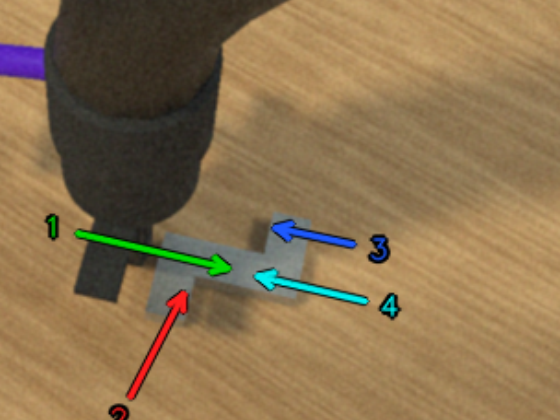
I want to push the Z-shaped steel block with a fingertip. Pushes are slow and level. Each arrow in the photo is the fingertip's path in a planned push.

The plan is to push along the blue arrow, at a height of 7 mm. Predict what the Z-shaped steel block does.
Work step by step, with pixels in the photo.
The push goes from (352, 244) to (275, 227).
In the photo, it goes mostly left.
The center of mass is at (229, 269).
The push's line passes above the center of mass.
Pushing left, above the center of mass, turns it counterclockwise.
Answer: It slides, and turns counterclockwise by about 15° (seen from above).
